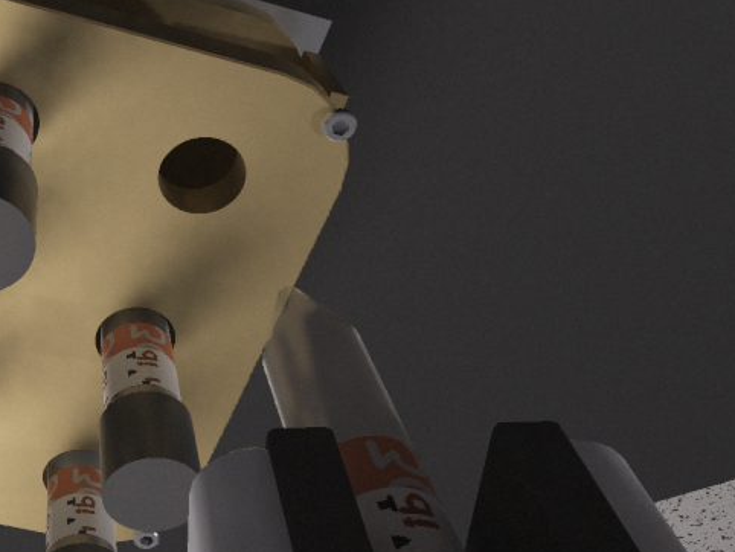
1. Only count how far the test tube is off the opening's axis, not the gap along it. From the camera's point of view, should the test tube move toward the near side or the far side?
Toward the near side.
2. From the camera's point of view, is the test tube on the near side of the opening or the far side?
The far side.
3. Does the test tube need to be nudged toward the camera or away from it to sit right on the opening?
Toward it
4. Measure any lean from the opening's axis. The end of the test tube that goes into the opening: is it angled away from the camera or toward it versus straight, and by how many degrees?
Toward the camera, 3°
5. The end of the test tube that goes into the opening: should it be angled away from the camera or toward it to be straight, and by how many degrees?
Away from the camera, 3°
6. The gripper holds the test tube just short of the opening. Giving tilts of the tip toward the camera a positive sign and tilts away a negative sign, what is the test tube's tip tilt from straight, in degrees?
+3°
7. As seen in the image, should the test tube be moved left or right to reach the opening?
Left
